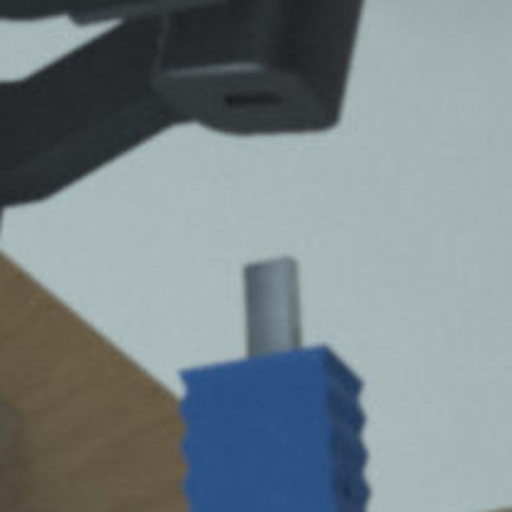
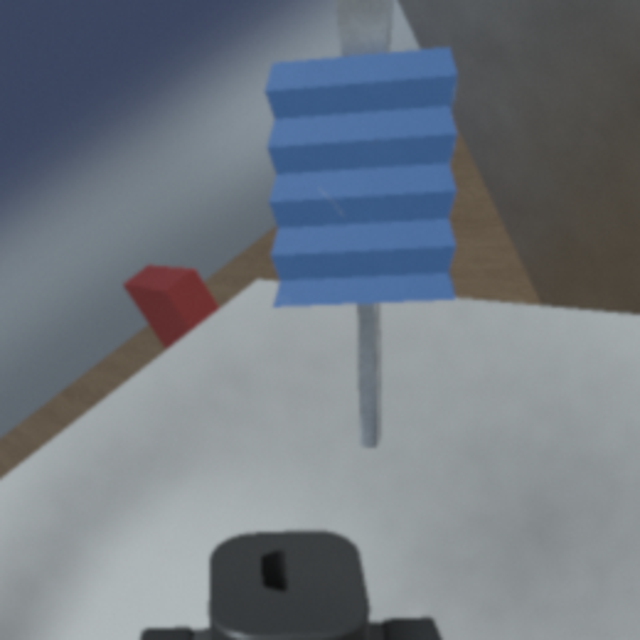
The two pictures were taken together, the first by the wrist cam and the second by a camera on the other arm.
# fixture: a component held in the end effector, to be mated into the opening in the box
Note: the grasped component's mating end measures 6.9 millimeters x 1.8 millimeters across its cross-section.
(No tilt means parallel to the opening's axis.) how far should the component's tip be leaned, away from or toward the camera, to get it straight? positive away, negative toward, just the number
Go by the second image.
+17°
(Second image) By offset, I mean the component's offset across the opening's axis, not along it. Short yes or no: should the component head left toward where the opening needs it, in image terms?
Yes
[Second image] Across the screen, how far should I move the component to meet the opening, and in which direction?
10 mm to the left
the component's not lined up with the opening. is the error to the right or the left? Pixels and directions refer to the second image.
to the right
